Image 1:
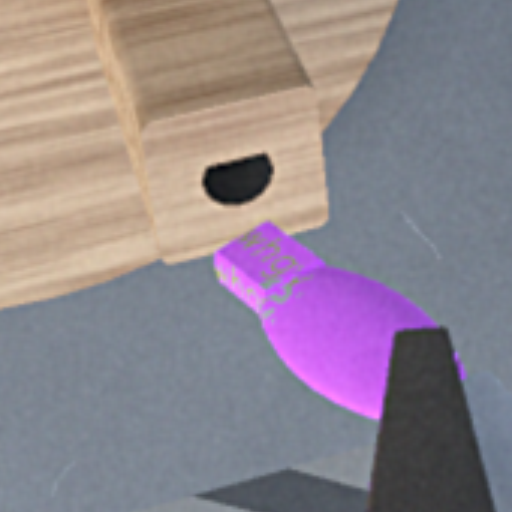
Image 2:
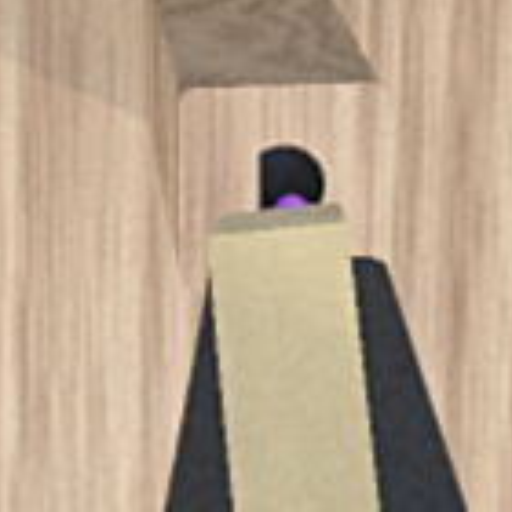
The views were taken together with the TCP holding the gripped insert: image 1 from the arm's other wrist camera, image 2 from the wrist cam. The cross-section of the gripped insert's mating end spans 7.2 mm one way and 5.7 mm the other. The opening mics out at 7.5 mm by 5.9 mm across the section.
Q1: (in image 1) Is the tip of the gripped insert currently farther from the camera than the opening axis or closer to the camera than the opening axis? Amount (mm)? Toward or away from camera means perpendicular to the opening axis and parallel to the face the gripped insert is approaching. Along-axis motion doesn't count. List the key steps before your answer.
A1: Image 1: tip at [246, 252], opening at [238, 176]
Image 2: tip at [300, 262], opening at [283, 186]
Let g be the gap along the axis, d the offset away from image 1's camera, and s the offset to the right in image 1
s ≈ -1.9 mm
In image 1 it looks 6.9 mm out along the axis: 0.62 g + 0.78 d + 0.01 s = 6.9
In image 2 it looks -0.9 mm across the axis (right is positive): 0.99 d + 0.15 s = -0.9
Solving: g = 11.9 mm, d = -0.6 mm
Answer: closer, 0.6 mm

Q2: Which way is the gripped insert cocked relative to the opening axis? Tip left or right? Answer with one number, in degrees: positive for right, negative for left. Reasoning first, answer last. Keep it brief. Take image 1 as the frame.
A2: Tip at [246, 252]
30 mm back along its center line: [434, 399]
If it were straight, that would be at [333, 484]
The difference has a component of 124.3 px right
At about 12.42 px/mm, that's 124.3 / 12.42 = 10.0 mm
Its back end leans asin(10.0 / 30) = 19° that way, so its tip points left
Answer: -19

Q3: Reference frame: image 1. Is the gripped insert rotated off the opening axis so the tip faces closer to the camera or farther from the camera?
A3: farther

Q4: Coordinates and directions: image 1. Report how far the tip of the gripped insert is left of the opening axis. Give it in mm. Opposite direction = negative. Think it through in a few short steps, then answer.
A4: Tip at [246, 252], opening at [238, 176]
Gap along the axis ≈ 11.8 mm
Pushed straight in, it lands at [218, 179]
Its miss has a component of 19.2 px left
Scale that way ≈ 9.96 px/mm
Offset = 19.2 / 9.96 = 1.9 mm
Answer: 1.9

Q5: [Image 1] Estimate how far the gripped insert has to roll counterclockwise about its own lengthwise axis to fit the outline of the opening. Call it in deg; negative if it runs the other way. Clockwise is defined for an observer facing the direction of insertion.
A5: -5

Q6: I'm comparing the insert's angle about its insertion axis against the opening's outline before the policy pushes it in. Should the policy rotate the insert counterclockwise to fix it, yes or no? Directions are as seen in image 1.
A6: No.
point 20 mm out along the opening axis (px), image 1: [288, 304]
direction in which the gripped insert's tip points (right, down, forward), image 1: [-0.56, -0.22, 0.80]
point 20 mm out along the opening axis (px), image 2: [318, 279]
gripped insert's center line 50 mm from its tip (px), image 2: [296, 329]
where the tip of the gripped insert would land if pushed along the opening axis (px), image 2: [281, 208]
